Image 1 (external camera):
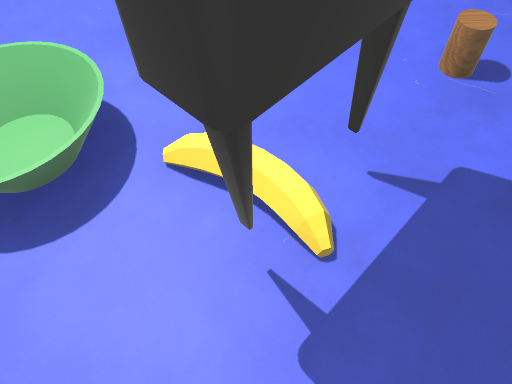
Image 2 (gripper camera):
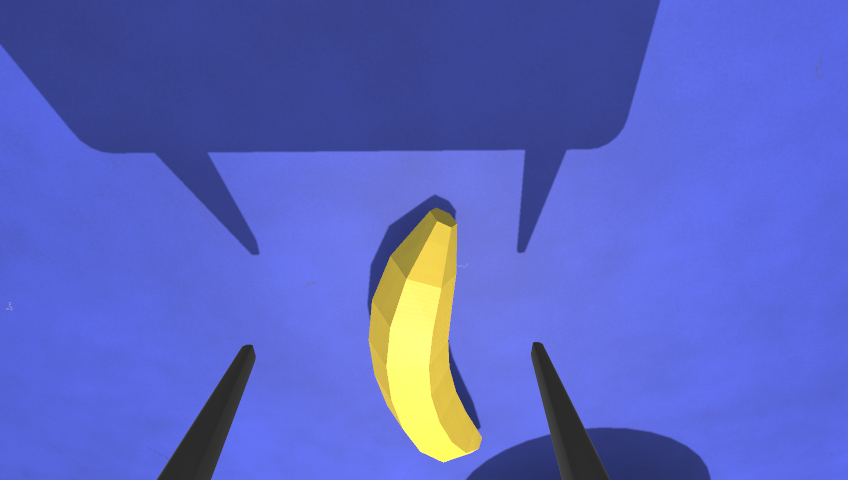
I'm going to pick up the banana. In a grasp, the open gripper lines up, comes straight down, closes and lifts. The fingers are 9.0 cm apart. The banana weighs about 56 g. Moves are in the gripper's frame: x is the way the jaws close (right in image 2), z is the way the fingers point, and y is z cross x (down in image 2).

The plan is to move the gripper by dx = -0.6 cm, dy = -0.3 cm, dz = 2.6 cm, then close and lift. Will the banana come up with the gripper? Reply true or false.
true
